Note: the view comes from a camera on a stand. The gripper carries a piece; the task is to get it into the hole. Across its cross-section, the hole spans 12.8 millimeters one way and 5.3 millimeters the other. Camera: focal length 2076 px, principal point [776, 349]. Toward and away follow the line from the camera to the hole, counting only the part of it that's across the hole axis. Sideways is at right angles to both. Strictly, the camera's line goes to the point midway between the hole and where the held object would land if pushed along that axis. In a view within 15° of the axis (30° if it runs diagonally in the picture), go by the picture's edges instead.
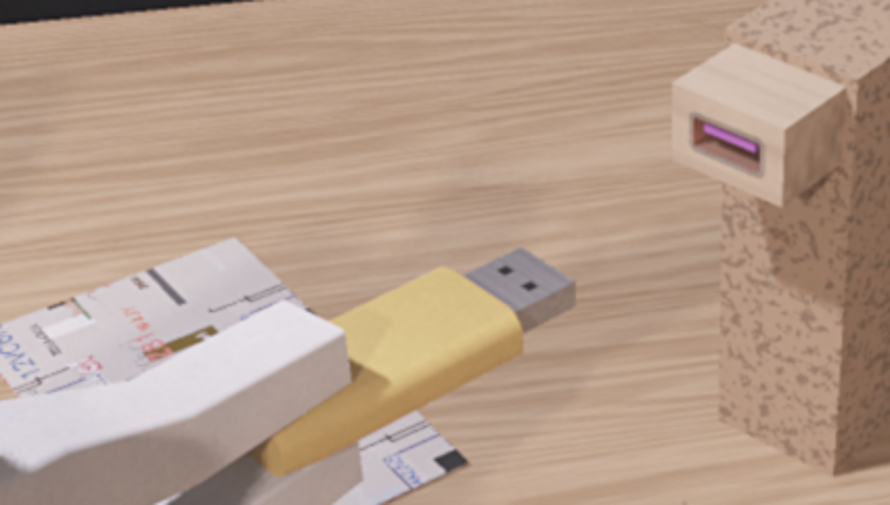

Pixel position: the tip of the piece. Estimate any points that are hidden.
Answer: [549, 275]
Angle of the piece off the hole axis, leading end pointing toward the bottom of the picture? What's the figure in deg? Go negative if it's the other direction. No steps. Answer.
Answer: +6.5
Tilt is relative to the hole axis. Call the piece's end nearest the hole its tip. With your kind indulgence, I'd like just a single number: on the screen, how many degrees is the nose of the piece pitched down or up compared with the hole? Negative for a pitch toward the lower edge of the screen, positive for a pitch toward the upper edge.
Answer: -6.5°
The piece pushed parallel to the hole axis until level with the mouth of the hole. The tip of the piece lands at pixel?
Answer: [712, 164]
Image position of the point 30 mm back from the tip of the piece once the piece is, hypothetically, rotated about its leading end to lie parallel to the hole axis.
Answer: [399, 378]
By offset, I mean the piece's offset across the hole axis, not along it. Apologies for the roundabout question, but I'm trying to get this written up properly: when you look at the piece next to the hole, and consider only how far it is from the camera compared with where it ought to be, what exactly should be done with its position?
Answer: Move it closer to the camera
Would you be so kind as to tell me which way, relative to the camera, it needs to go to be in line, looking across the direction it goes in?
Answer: Toward the camera
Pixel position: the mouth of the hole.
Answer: [726, 145]
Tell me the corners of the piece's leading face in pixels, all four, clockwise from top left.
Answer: [521, 245], [576, 280], [577, 306], [523, 271]
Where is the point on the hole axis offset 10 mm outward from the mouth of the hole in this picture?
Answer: [685, 172]
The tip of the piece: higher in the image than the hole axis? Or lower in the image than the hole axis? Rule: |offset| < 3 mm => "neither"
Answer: neither
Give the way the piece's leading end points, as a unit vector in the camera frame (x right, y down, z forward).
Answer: [0.71, -0.41, 0.58]
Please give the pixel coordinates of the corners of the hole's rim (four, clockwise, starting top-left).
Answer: [693, 116], [760, 144], [760, 174], [693, 145]
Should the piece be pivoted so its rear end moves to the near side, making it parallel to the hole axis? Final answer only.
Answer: yes
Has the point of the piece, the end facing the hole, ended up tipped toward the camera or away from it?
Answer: Toward the camera
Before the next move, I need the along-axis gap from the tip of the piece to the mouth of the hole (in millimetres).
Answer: 38 mm
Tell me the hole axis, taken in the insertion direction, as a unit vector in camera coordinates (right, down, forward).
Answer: [0.59, -0.48, 0.65]
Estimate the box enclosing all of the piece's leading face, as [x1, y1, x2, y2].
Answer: [521, 245, 577, 306]
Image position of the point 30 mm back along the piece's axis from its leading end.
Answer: [376, 363]
